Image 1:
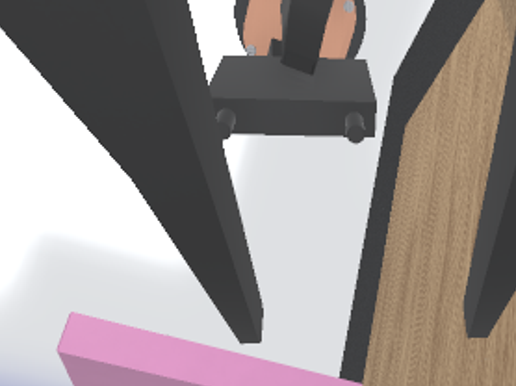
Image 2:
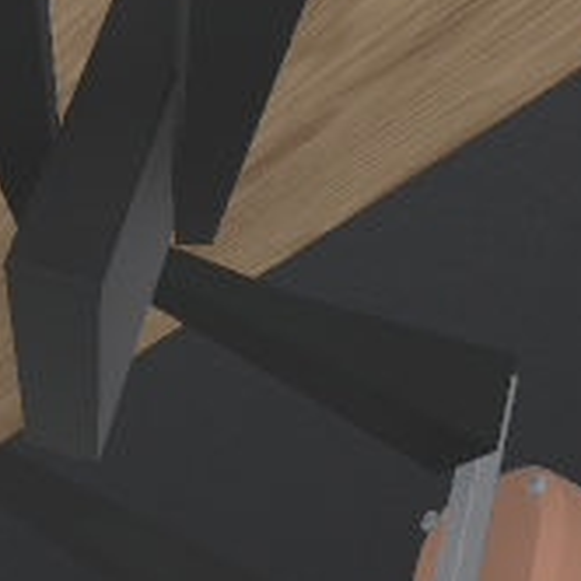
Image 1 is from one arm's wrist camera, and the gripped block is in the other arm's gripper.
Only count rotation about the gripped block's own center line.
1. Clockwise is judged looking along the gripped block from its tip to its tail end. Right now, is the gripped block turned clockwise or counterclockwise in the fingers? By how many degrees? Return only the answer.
18° counterclockwise

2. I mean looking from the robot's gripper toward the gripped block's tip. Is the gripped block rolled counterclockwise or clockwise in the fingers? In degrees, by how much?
18° clockwise

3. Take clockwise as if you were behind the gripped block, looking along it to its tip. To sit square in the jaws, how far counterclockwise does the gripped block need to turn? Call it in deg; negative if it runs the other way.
+18
